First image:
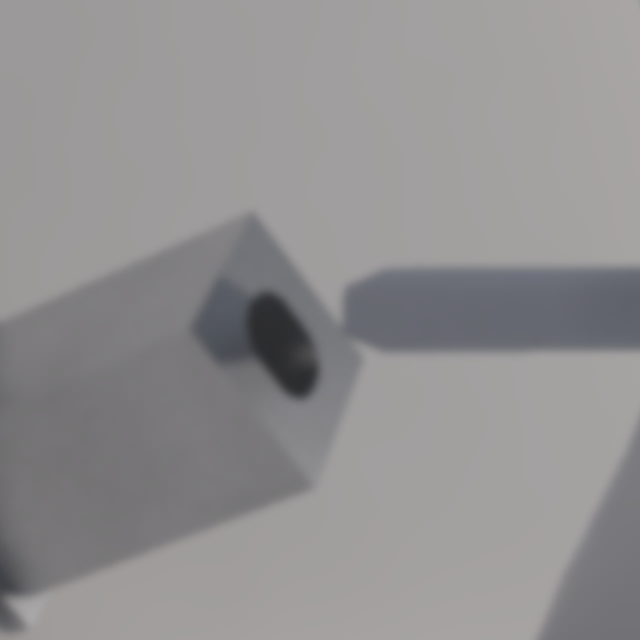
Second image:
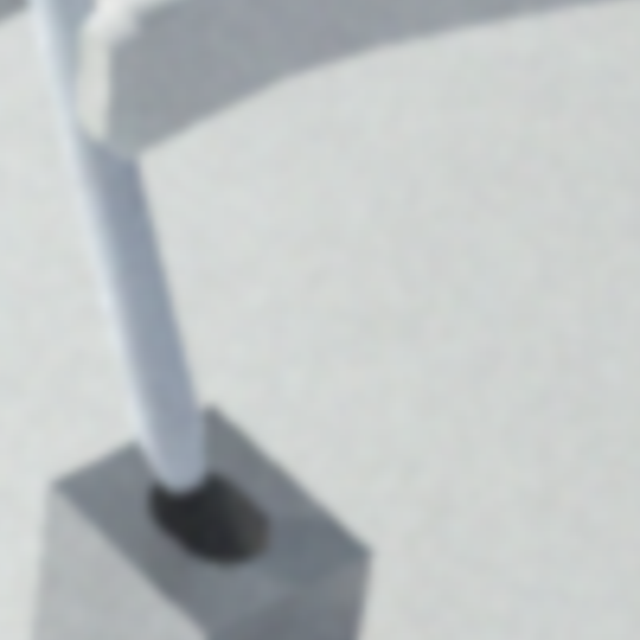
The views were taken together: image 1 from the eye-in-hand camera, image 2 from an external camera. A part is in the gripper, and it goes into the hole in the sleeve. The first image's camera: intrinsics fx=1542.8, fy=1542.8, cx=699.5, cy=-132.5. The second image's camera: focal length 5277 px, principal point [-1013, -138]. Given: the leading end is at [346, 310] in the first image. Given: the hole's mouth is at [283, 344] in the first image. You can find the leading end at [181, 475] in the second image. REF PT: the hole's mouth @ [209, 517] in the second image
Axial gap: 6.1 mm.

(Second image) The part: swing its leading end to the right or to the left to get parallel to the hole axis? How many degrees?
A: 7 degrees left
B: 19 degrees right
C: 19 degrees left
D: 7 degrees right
C

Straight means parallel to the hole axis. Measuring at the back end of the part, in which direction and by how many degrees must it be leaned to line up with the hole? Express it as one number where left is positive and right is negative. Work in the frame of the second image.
-19°

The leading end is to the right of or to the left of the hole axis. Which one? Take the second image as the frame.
left

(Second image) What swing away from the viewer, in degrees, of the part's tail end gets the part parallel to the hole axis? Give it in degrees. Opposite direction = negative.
-18

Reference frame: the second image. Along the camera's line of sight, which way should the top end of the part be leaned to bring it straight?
Toward the camera

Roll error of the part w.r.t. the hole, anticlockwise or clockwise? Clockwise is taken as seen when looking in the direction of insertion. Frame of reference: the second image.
clockwise

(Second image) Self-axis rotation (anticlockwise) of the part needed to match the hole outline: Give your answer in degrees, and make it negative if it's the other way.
27

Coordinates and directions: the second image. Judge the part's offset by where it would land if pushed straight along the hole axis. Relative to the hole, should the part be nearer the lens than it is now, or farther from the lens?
Farther

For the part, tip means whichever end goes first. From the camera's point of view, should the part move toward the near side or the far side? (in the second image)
Toward the far side.
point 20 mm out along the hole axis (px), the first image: [451, 275]
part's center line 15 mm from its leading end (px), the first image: [493, 309]
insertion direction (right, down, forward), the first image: [-0.88, 0.41, 0.24]
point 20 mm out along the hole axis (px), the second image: [230, 353]
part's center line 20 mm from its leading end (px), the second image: [129, 268]
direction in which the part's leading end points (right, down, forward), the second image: [0.28, 0.92, 0.28]
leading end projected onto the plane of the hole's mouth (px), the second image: [175, 524]
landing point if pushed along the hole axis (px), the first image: [297, 330]

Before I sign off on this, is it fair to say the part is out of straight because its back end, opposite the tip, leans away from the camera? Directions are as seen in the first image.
Yes

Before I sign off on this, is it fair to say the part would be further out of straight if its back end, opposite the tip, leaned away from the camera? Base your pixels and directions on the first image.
Yes

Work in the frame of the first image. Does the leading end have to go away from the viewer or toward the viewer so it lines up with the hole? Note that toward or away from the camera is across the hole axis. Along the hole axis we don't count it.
toward

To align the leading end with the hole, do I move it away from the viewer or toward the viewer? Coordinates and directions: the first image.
toward
